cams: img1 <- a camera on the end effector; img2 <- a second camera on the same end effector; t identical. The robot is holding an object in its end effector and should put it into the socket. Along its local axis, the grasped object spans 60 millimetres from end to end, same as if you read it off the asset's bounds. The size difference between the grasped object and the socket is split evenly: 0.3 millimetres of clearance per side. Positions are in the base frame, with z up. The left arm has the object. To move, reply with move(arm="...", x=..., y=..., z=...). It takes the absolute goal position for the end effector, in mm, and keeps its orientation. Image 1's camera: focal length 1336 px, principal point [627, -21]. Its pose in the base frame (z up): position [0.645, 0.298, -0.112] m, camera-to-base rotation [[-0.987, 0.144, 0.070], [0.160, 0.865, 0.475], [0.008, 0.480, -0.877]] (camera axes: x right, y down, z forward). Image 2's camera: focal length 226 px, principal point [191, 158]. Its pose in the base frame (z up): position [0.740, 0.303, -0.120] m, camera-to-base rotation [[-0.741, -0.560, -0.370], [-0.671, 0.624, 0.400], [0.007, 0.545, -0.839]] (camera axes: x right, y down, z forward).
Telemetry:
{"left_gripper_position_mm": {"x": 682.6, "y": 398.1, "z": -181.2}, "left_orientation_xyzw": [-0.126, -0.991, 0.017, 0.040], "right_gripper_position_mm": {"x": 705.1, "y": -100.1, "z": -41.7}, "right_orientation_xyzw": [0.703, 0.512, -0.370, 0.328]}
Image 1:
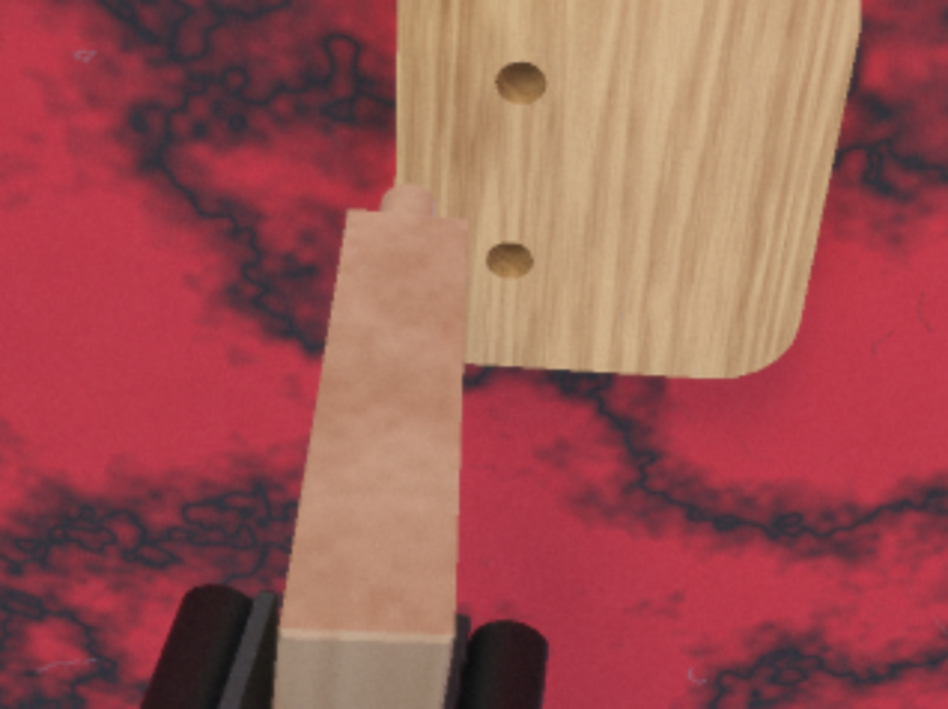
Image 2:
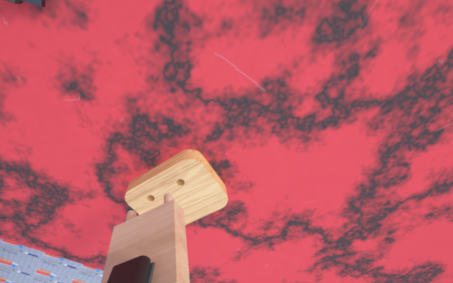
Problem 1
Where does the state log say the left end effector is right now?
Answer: {"x": 682.6, "y": 398.1, "z": -181.2}

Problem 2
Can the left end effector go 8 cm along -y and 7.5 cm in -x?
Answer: move(arm="left", x=607.6, y=318.1, z=-181.2)
